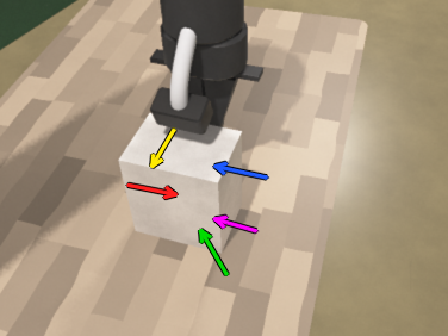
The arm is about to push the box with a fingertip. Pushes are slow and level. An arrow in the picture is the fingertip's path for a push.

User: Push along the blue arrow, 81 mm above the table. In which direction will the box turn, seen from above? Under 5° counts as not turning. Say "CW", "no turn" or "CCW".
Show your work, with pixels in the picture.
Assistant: The push goes from (266, 177) to (215, 166).
In the picture, it goes mostly left.
The center of mass is at (186, 183). Projected to the push's height, it's at (183, 159).
The push's line passes through the center of mass.
Pushing left, through the center of mass, slides it with almost no turn.
Answer: no turn
